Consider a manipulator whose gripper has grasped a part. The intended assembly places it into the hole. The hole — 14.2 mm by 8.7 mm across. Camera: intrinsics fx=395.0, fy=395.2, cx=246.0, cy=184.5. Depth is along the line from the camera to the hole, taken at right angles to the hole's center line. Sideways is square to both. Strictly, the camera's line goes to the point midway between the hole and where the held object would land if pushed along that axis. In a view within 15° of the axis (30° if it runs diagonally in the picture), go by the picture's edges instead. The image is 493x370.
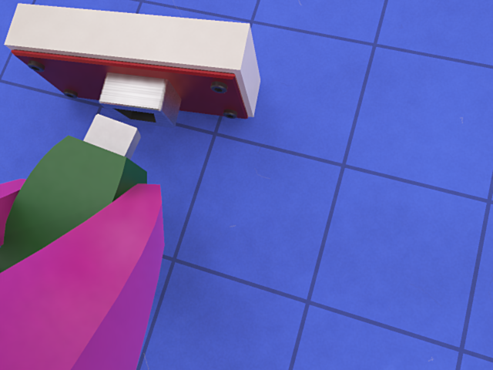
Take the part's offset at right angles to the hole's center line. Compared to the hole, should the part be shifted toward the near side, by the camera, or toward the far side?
Toward the far side, 8.7 mm.
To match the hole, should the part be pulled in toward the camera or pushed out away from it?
Pushed out
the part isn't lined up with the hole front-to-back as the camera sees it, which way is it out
forward, toward the camera
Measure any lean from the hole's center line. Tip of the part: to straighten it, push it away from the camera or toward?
Away
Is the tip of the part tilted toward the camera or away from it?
toward
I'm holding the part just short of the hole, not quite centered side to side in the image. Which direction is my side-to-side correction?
Rightward.
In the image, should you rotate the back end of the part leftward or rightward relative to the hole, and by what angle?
Rightward, 10.2°
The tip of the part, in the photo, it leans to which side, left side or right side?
right
